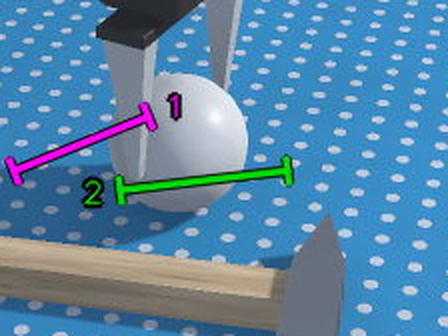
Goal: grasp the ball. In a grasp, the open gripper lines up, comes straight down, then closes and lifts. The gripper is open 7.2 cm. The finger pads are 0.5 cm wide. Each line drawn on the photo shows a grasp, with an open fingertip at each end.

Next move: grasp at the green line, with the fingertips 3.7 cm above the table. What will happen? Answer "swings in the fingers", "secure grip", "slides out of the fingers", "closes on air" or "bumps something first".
closes on air
